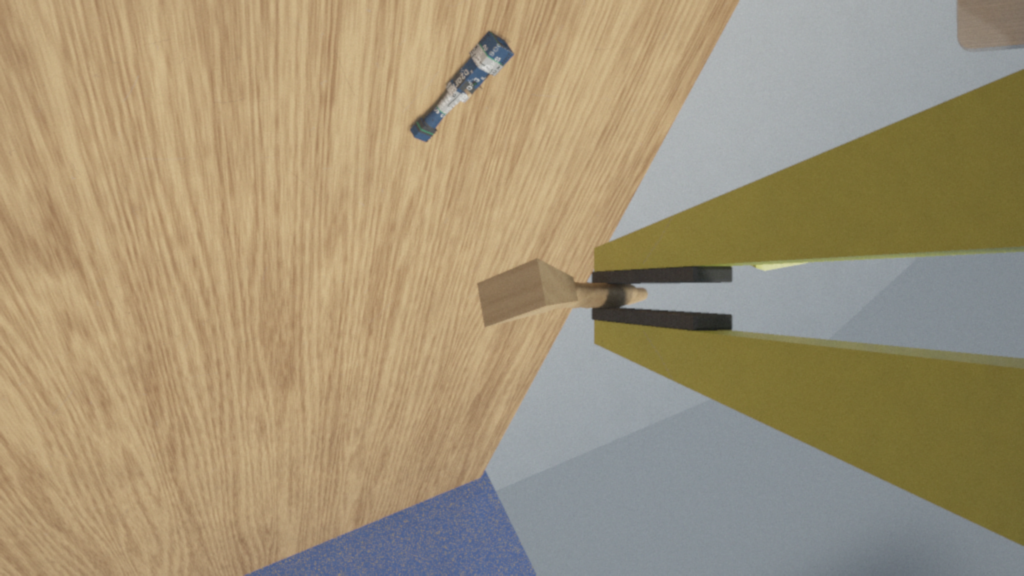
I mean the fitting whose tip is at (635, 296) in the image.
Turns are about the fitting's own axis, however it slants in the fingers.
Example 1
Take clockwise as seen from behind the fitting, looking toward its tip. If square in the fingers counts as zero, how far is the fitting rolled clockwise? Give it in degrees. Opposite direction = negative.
-16
